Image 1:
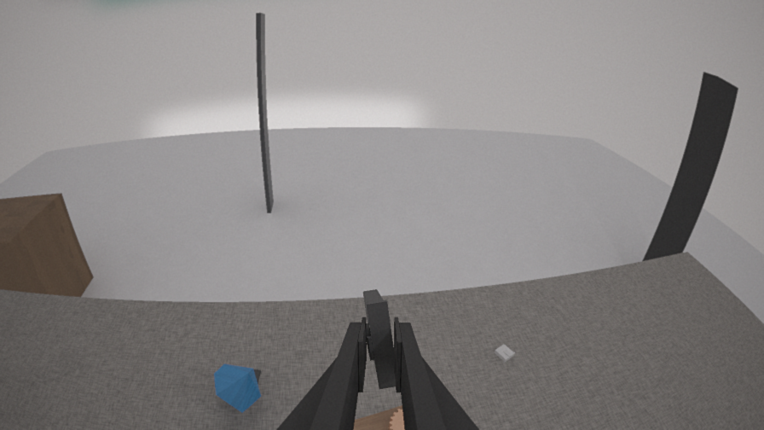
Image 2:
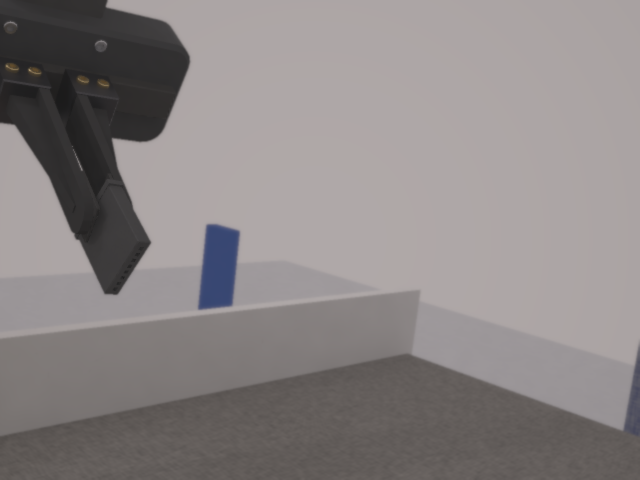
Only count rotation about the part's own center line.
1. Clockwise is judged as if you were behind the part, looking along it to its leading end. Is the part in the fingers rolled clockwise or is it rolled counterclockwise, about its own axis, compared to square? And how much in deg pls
8 deg counterclockwise
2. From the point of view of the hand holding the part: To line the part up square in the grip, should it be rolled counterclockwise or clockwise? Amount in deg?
8 deg clockwise
